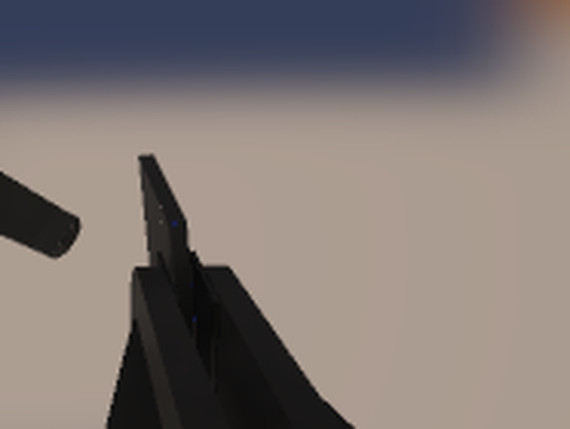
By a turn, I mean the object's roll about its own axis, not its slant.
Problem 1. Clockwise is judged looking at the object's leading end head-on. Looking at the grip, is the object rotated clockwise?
Yes

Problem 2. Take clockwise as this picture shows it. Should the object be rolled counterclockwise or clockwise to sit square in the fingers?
Clockwise

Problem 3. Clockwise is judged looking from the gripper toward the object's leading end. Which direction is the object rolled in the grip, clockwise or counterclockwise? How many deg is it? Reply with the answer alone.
6° counterclockwise
